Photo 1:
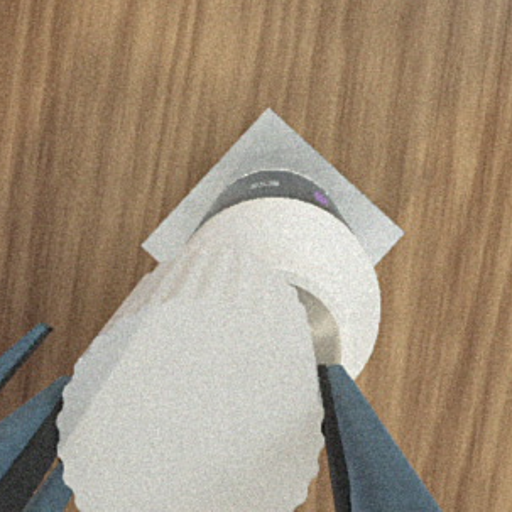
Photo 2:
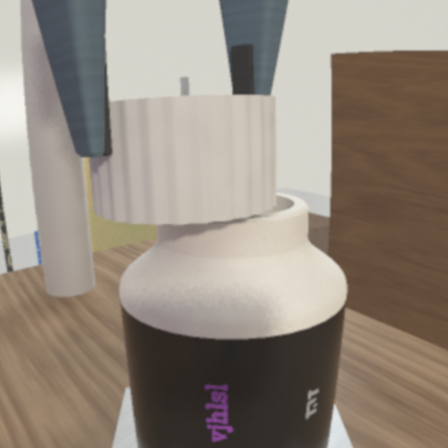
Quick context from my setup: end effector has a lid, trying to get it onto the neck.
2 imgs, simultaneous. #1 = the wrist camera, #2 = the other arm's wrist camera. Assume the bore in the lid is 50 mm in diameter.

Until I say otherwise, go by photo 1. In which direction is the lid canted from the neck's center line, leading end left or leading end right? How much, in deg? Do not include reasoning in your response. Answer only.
0°

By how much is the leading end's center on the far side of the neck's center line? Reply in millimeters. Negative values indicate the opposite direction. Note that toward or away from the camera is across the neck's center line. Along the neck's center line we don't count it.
-1.6

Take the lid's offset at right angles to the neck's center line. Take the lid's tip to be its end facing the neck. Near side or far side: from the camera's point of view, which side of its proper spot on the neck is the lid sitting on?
Near side

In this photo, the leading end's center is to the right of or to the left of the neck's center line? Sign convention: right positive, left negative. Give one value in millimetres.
-16.9
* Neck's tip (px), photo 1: (273, 351)
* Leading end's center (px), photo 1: (214, 342)
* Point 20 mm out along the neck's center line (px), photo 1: (272, 401)
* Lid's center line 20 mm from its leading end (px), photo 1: (201, 392)
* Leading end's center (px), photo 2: (184, 202)
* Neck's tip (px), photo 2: (231, 202)
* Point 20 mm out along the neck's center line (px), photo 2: (230, 139)
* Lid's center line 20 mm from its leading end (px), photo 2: (181, 136)
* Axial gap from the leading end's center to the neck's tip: 2.0 mm
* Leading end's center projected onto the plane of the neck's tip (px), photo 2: (185, 209)
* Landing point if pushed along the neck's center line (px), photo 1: (215, 338)
